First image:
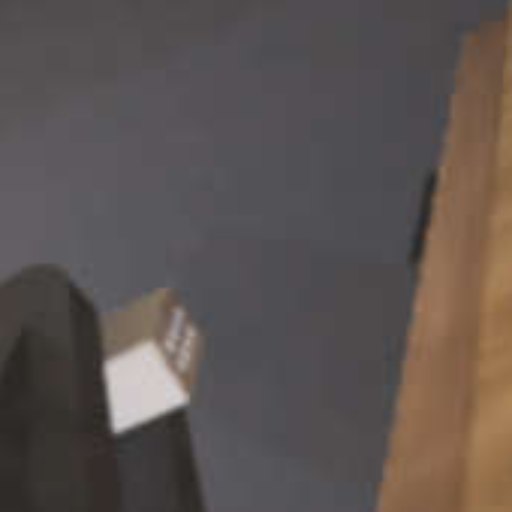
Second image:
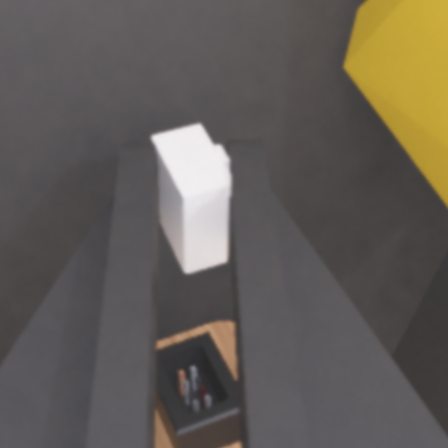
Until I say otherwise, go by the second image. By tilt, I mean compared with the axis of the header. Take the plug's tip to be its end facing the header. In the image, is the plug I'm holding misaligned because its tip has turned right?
No
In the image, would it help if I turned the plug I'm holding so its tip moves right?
Yes
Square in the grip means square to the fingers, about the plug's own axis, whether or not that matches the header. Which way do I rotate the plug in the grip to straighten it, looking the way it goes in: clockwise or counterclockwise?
clockwise
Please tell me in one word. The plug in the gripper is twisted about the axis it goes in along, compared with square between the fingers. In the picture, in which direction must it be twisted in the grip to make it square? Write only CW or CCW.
CW
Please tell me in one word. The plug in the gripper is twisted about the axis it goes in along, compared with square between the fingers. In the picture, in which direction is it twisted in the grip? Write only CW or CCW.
CCW
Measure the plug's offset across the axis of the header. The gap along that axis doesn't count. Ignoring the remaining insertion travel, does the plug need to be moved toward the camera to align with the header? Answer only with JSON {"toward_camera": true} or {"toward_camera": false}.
{"toward_camera": true}
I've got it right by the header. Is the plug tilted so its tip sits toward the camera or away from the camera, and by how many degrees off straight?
Tip away from the camera, 6°
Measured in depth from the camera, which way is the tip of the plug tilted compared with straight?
Away from the camera
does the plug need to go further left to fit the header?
yes
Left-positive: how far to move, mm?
1.8 mm
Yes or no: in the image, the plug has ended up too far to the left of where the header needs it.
No
